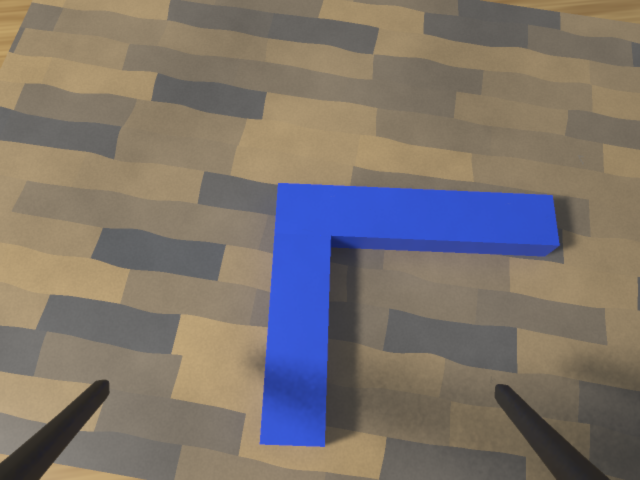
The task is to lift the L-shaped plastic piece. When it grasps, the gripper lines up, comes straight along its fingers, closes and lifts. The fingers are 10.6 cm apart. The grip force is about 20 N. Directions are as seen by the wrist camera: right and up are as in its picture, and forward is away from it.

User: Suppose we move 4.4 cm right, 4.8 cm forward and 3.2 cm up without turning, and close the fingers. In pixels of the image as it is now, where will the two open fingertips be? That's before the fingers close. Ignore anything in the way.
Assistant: (282, 263) and (569, 267)

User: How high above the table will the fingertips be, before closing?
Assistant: 0.7 cm

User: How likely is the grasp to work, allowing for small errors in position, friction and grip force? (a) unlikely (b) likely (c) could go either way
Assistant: a
